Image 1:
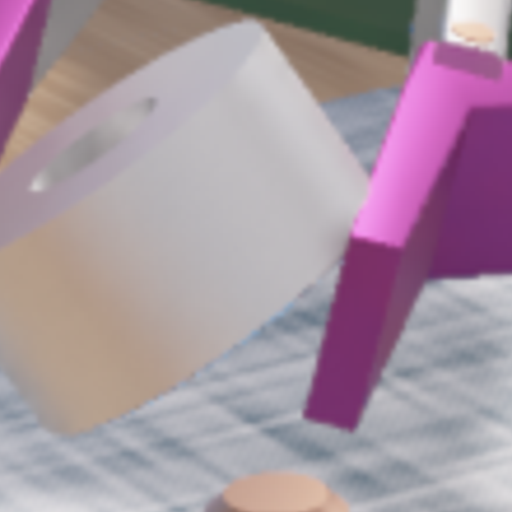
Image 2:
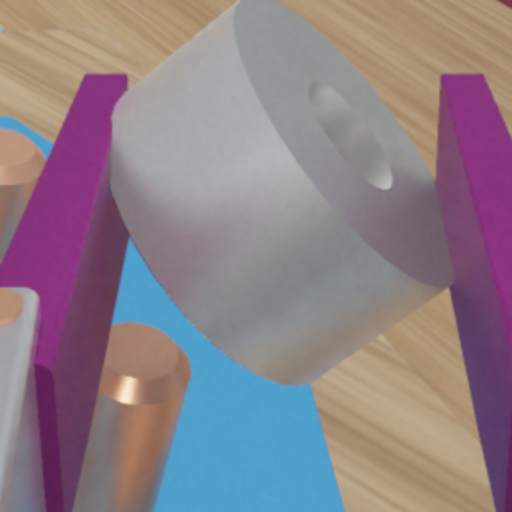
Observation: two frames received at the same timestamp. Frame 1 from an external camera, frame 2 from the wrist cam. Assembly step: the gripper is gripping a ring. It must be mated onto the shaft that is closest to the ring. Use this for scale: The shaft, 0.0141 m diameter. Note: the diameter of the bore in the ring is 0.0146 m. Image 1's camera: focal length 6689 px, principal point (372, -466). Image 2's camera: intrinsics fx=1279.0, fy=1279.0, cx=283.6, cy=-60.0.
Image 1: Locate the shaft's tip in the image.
(276, 493)

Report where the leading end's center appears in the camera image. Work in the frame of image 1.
(212, 310)

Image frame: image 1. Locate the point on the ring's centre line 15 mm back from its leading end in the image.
(122, 185)

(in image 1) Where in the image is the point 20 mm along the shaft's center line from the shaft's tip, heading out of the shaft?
(274, 299)

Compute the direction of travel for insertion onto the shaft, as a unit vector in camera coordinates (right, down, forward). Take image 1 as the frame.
[0.01, 0.96, 0.27]

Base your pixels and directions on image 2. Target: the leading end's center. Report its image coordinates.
(220, 232)

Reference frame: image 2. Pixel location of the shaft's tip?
(137, 349)

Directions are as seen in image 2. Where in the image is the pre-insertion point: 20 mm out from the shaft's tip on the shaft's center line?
(172, 211)

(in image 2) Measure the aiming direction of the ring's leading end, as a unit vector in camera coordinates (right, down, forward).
[-0.75, 0.61, 0.25]

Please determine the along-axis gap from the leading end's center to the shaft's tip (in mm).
19 mm

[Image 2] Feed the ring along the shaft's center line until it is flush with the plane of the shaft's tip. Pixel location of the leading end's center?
(185, 360)

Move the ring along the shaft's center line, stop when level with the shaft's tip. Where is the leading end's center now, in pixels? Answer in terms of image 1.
(215, 490)

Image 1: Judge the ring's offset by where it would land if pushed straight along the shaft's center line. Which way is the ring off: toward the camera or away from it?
Away from the camera, 1 mm.

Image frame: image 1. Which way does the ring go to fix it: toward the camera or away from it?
Toward the camera, 1 mm.

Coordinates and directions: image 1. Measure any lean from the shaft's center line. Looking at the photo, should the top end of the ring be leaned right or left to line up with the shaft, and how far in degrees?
Right, 34.0°

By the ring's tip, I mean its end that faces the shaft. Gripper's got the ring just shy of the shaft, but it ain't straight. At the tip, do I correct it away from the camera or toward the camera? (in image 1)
Away

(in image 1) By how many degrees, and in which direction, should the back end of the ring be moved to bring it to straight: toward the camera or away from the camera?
7.2°, toward the camera

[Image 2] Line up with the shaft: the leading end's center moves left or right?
Left
